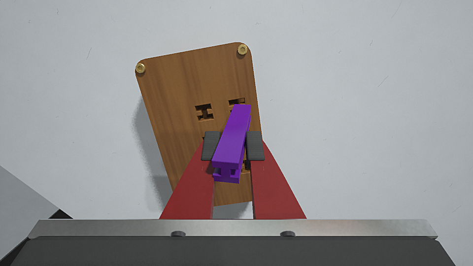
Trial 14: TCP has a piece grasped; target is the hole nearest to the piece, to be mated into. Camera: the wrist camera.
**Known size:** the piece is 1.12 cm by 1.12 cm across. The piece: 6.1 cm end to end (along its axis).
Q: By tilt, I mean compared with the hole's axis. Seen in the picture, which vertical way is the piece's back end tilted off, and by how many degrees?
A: Down, 10°

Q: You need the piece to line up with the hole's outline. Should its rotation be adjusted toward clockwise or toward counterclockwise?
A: It should be adjusted toward counterclockwise.

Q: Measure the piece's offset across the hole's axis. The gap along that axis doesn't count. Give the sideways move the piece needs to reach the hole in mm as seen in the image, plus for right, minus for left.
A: -3.3 mm

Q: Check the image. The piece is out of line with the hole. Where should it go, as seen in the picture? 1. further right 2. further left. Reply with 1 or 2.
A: 2

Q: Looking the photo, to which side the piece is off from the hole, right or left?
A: Right

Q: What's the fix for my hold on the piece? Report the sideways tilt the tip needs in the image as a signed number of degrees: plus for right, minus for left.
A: -9°

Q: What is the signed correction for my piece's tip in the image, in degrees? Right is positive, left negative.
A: -9°

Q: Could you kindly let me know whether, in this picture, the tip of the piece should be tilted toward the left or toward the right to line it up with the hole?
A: The tip should be tilted toward the left.
